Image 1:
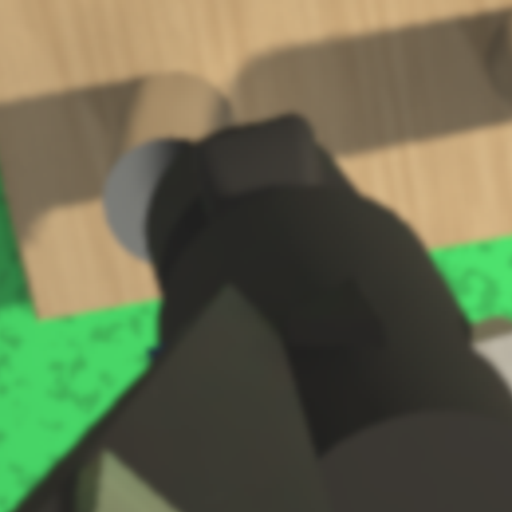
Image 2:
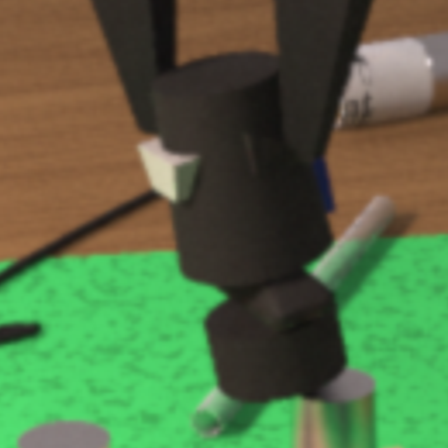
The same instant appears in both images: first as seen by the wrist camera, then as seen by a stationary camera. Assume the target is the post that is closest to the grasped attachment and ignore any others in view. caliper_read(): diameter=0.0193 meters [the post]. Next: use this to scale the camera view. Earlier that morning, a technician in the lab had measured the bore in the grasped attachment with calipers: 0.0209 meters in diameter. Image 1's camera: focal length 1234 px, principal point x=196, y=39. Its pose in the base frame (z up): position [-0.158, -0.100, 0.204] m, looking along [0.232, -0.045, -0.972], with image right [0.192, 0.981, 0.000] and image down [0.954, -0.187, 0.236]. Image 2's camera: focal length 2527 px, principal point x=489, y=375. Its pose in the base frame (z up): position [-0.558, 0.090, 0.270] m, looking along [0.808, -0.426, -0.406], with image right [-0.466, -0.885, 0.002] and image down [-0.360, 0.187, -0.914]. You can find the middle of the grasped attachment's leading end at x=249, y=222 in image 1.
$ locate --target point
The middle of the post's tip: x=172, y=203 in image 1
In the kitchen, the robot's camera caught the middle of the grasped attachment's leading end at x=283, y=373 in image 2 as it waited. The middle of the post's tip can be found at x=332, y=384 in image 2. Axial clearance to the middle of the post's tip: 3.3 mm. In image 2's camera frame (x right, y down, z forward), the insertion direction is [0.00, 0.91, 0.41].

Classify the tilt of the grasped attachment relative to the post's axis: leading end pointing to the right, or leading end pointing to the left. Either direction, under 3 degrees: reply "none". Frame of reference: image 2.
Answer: Right
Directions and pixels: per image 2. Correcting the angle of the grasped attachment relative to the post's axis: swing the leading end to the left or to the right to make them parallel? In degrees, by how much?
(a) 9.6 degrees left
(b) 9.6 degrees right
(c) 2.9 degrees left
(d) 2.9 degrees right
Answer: a
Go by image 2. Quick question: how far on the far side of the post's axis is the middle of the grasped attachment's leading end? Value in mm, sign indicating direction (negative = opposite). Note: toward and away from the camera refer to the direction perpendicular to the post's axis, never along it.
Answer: -0.7
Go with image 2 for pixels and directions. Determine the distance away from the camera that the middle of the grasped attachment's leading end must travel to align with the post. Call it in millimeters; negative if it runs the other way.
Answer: 0.7
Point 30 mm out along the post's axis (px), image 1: x=167, y=299
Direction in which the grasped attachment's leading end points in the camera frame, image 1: [-0.16, -0.26, 0.95]
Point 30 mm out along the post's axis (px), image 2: x=328, y=255
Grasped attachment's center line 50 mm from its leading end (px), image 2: x=235, y=159
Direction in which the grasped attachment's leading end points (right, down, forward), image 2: [0.16, 0.89, 0.42]
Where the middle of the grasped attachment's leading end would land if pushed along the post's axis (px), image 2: x=283, y=387
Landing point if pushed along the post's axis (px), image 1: x=248, y=213
